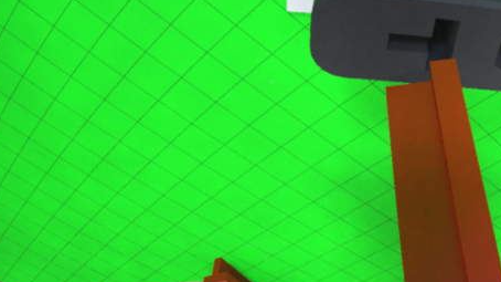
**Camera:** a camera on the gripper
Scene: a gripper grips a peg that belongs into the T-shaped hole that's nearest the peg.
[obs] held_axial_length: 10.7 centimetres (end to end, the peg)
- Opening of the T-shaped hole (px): [421, 44]
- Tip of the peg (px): [421, 89]
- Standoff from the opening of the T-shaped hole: 19 mm
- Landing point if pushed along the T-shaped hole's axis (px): [418, 48]

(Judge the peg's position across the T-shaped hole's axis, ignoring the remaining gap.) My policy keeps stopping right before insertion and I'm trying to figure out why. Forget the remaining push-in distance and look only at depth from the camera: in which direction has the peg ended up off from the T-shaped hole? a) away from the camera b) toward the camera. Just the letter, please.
a

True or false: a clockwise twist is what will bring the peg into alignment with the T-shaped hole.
True

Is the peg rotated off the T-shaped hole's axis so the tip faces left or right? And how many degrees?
Left, 3.3°

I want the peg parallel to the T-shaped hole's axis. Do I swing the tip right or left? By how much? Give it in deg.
Right, 3.3°

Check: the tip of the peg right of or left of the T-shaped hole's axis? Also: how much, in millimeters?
Left, 1 mm
